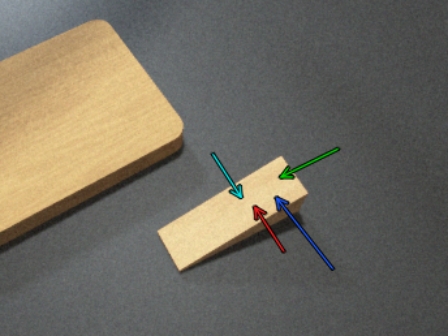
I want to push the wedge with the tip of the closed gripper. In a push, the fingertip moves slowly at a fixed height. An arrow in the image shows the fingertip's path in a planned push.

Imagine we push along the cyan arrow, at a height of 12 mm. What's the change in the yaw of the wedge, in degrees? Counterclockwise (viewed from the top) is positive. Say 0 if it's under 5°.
0
